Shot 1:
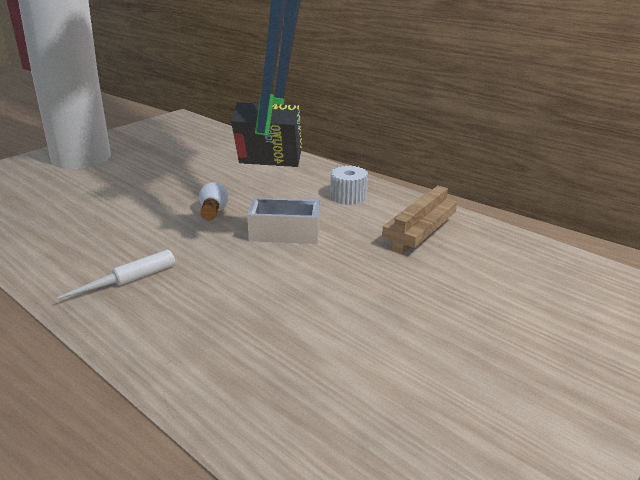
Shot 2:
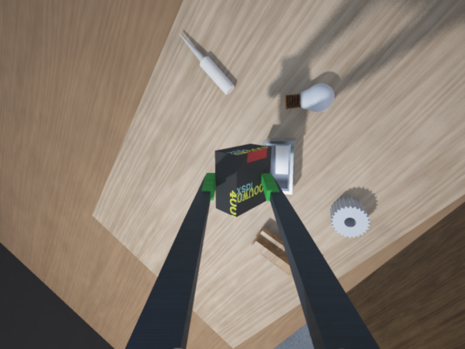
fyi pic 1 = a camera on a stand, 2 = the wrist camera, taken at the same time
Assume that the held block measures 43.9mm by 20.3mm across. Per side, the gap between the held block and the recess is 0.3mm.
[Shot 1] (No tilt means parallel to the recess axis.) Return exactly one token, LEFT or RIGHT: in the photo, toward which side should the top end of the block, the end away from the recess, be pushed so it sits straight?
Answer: RIGHT

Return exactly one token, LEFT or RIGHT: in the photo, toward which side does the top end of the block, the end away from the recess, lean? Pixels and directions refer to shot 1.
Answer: LEFT

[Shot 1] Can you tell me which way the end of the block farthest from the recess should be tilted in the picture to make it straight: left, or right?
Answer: Right

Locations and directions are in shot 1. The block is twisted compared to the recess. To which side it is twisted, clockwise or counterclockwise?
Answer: Clockwise

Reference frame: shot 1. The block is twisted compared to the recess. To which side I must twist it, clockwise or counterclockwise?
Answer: Counterclockwise

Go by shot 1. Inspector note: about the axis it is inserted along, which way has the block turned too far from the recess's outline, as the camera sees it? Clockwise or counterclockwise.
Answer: clockwise

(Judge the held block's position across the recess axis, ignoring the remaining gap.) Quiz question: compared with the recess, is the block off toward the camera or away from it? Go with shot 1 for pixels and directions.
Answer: Toward it

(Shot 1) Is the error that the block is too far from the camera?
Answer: No

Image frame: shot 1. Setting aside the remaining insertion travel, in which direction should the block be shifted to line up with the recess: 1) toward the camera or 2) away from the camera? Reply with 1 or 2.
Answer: 2

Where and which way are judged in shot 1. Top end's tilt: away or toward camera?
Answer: toward

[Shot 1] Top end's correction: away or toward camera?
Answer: away

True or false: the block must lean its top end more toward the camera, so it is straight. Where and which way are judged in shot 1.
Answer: False

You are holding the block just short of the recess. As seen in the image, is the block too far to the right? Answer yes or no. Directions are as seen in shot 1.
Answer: No

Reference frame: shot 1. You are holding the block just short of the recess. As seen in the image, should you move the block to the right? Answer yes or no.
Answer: Yes

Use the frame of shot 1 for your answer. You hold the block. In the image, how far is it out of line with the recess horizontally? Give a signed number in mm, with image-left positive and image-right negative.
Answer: +9 mm
